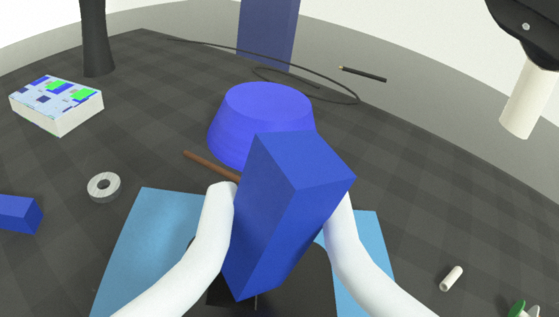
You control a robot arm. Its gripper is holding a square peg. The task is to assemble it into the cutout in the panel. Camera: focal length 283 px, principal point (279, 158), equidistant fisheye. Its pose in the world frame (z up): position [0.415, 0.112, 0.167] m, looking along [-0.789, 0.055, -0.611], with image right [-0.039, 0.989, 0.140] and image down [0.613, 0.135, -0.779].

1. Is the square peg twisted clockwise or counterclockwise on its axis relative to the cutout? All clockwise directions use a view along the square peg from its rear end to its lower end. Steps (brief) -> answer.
Across its lower end, its midline runs from (237, 253) to (259, 294)
Matched to the cutout, that would run from (249, 253) to (246, 295)
So it's rolled about 30° counterclockwise
So: counterclockwise

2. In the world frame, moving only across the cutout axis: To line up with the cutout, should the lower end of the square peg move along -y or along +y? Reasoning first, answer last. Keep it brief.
Move right ≈ -5.0 mm, along [-0.06, 1.00, 0.00]
Move farther from the camera ≈ 0.4 mm, along [-1.00, -0.06, 0.00]
y: -5.0 × 1.0 + 0.4 × -0.06 = -5.0 mm
So: -y

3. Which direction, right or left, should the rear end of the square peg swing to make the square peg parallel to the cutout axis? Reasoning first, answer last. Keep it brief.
Lower end at (247, 273)
50 mm back along its center line: (306, 155)
If it were straight, that would be at (263, 147)
The difference has a component of 44.3 px right
At about 5.04 px/mm, that's 44.3 / 5.04 = 8.8 mm
Its rear end leans asin(8.8 / 50) = 10° that way, so its lower end points left
So: left

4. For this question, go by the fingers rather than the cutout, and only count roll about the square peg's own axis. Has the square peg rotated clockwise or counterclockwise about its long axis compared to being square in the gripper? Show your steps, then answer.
Across its lower end, its midline runs from (237, 253) to (259, 294)
Square in the fingers, that would run from (249, 253) to (246, 295)
So it's rolled about 30° counterclockwise
So: counterclockwise

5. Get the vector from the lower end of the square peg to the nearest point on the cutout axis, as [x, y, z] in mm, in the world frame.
[-0.1, -5.0, 0.0]

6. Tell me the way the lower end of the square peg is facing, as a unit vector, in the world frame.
[0.01, -0.18, -0.98]

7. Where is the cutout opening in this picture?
(232, 285)

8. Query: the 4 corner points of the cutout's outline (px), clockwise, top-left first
(212, 262), (257, 267), (254, 309), (205, 303)

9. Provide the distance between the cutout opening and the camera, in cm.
10.4 cm

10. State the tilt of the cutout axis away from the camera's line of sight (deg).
26 deg

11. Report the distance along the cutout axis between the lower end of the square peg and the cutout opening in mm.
10.9 mm

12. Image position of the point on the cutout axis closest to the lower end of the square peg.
(232, 271)

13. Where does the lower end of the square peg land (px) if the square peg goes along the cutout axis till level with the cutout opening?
(246, 287)
